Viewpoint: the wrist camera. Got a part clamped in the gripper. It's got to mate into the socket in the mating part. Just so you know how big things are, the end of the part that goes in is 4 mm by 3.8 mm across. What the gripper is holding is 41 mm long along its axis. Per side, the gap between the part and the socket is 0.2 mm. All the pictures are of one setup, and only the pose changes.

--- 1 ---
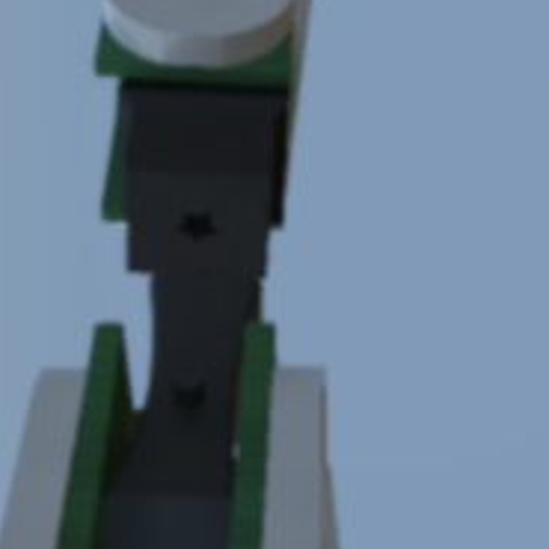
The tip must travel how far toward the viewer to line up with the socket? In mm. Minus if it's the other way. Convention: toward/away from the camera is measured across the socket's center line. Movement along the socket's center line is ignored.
-3.0

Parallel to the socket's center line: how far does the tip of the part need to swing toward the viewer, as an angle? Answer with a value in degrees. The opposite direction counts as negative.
14
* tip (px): (212, 284)
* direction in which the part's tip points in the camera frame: [-0.01, -0.44, 0.90]

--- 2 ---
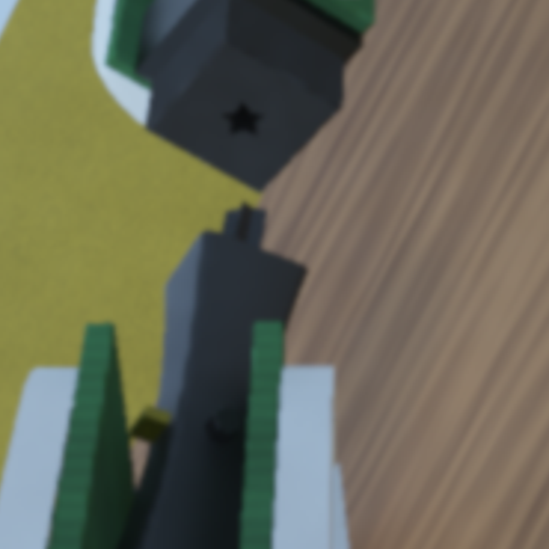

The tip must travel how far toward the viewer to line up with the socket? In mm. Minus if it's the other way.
-4.2

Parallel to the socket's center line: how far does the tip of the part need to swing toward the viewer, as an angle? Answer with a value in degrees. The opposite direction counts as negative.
-10
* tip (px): (248, 214)
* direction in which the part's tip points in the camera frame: [0.10, -0.75, 0.65]

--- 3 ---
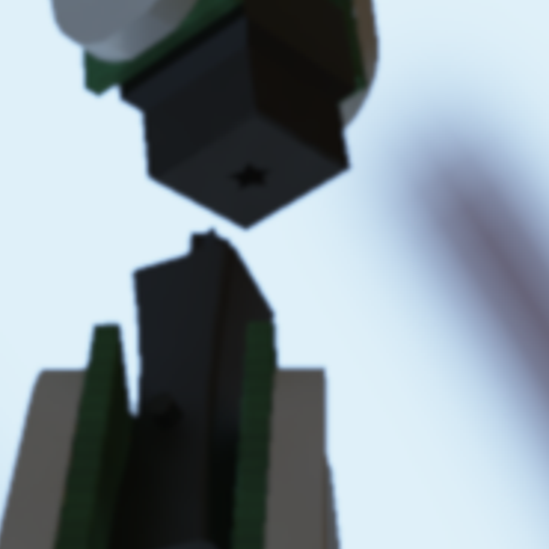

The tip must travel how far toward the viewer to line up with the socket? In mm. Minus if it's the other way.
-5.8

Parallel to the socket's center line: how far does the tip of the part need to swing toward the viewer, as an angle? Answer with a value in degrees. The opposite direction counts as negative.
15
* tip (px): (209, 239)
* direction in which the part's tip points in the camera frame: [-0.01, -0.64, 0.77]

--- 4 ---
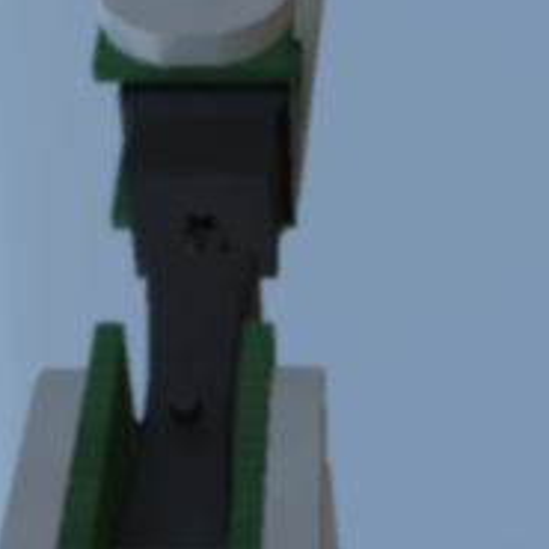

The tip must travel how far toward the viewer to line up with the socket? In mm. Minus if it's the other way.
-6.5

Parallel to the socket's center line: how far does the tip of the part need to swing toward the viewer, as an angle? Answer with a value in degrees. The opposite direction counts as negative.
0
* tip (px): (209, 239)
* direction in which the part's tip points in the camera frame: [-0.01, -0.64, 0.77]

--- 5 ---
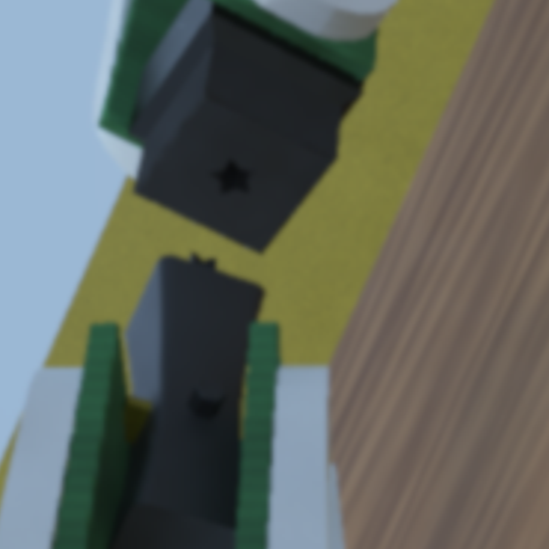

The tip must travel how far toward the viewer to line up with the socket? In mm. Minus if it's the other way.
5.5

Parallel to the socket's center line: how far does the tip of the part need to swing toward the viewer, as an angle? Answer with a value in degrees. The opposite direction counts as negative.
8
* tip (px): (198, 267)
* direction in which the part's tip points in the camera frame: [-0.05, -0.51, 0.86]

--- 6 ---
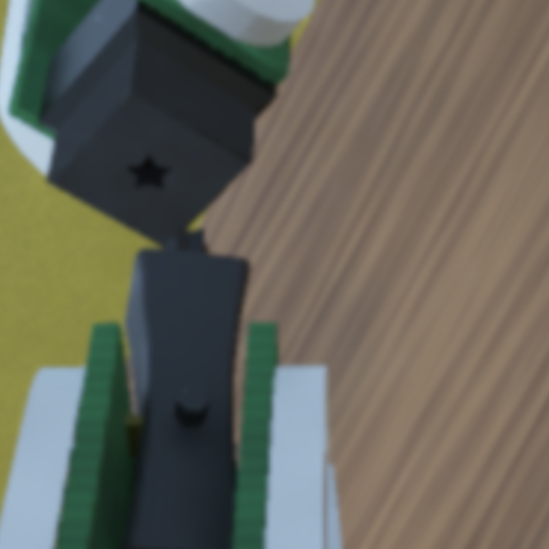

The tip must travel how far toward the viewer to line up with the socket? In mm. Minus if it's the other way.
-0.8

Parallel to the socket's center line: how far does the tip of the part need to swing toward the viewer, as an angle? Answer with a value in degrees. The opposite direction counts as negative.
-1
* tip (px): (188, 239)
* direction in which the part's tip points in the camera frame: [-0.07, -0.64, 0.76]

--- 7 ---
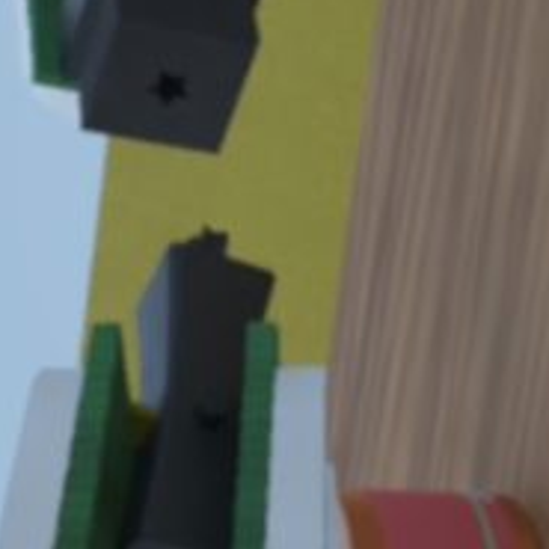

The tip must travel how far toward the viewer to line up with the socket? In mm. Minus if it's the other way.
4.8

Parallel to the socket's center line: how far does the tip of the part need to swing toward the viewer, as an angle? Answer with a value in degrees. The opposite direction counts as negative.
0
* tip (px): (209, 239)
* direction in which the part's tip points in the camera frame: [-0.01, -0.64, 0.77]

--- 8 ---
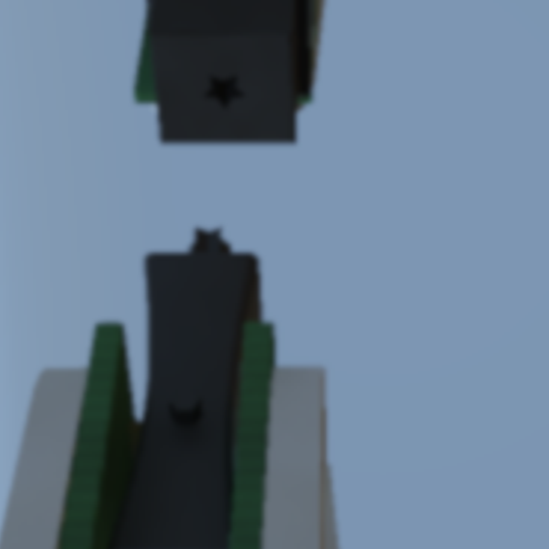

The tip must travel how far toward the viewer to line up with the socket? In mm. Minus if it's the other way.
0.0

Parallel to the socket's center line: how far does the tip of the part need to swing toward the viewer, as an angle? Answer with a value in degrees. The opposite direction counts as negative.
0
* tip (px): (209, 239)
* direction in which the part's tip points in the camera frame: [-0.01, -0.64, 0.77]
